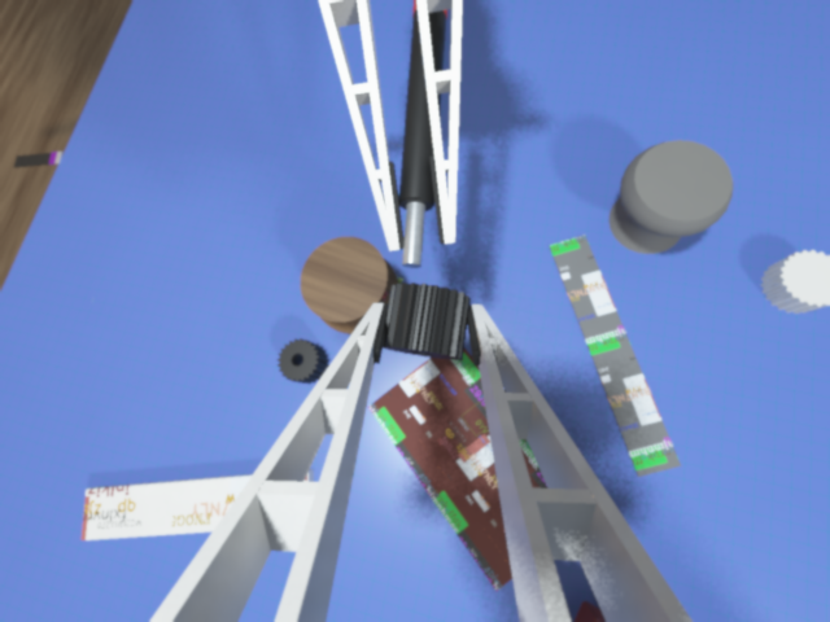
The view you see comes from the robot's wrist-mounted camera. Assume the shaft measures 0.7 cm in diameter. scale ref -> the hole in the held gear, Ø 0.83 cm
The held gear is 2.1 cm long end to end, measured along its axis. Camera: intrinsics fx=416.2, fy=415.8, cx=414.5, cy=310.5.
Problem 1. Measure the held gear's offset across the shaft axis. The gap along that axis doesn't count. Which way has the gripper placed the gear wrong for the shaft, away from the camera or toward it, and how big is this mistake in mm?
Toward the camera, 5 mm.
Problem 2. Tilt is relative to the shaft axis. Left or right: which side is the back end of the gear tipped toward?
Left
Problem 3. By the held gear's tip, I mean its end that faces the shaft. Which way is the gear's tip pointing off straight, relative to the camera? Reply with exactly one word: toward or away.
away
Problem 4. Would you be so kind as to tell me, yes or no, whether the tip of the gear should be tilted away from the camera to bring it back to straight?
No
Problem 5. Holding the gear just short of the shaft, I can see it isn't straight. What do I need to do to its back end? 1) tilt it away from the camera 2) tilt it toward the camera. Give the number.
1
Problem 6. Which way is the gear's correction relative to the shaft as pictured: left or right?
Left
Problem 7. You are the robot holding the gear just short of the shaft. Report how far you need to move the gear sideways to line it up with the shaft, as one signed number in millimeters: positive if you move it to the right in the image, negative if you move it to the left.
-7 mm
